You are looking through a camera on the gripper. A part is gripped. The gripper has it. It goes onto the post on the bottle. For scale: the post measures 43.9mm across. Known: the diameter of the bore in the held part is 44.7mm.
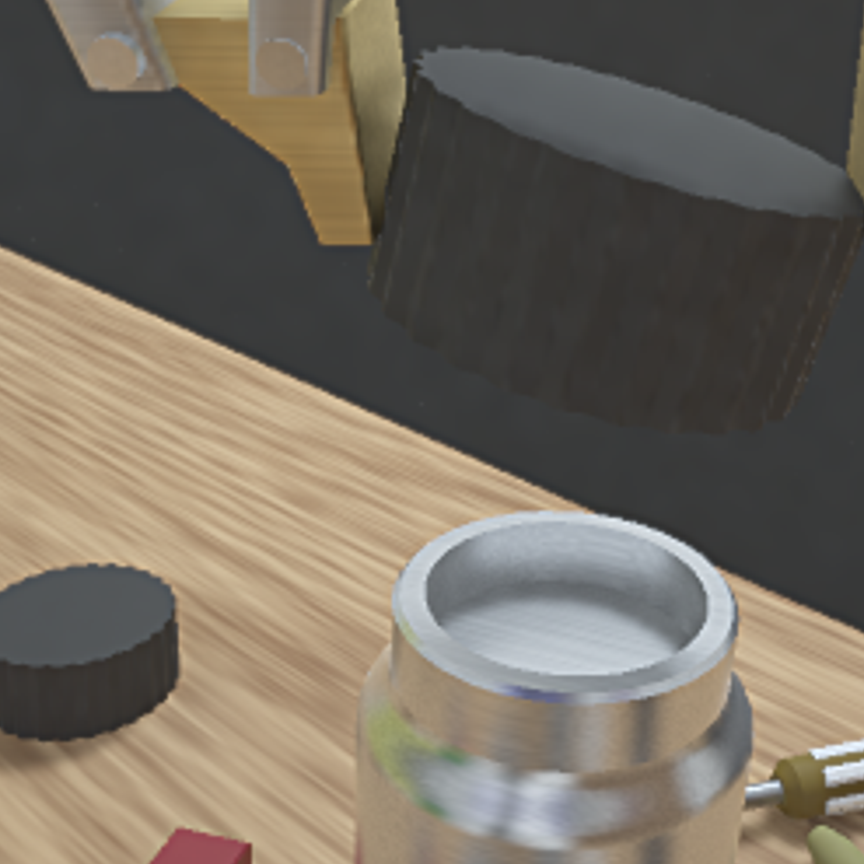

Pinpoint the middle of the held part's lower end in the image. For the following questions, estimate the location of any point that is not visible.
(589, 321)
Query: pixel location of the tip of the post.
(568, 590)
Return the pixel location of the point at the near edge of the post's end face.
(559, 691)
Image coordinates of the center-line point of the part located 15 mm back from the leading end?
(628, 195)
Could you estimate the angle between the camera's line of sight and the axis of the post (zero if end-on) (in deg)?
58°
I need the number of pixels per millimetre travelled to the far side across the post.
4.2
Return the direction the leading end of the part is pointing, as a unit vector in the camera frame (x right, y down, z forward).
[-0.29, 0.88, 0.38]
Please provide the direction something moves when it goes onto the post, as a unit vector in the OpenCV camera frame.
[-0.09, 0.93, 0.36]
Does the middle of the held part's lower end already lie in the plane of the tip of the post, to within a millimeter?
No
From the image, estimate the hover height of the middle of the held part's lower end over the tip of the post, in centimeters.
3.77 cm
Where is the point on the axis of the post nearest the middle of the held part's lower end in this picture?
(591, 307)
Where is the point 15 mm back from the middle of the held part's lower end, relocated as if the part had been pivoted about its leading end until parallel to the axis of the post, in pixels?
(600, 188)
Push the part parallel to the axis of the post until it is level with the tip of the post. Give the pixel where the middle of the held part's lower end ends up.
(565, 612)
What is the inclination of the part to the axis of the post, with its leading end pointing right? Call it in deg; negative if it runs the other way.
-12
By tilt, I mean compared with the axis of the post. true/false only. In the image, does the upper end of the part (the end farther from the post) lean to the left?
false
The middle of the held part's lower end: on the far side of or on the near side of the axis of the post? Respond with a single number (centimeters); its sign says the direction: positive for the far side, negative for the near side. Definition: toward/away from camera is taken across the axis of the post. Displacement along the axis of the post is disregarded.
-0.51
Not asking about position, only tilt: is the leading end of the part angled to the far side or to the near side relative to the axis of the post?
Far side
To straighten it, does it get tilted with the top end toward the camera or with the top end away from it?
Top away
